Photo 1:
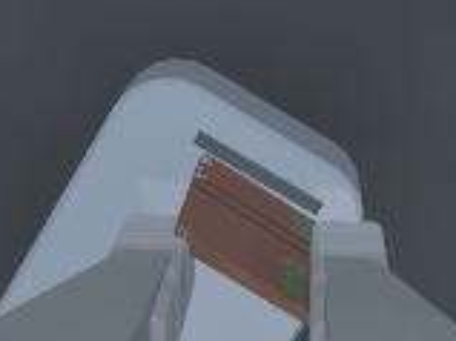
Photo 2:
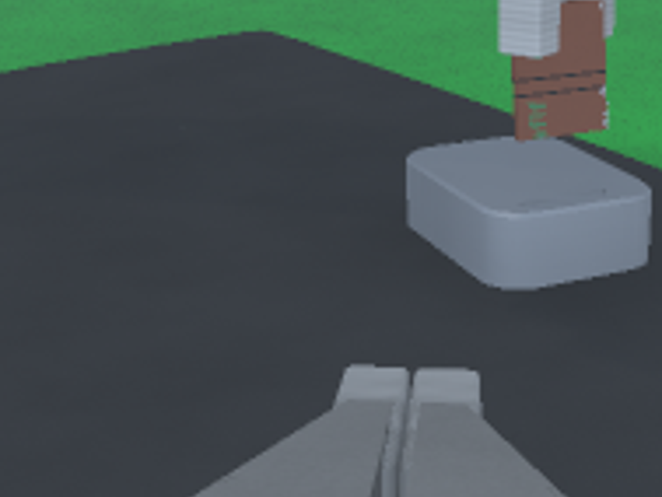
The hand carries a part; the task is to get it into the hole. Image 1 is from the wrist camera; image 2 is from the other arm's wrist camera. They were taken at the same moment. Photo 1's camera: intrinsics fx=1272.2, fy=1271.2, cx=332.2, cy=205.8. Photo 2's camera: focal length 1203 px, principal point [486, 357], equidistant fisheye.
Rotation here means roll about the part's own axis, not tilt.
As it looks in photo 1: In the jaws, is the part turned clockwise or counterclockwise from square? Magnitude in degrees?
Clockwise, 31 degrees

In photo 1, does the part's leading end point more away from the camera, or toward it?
Away
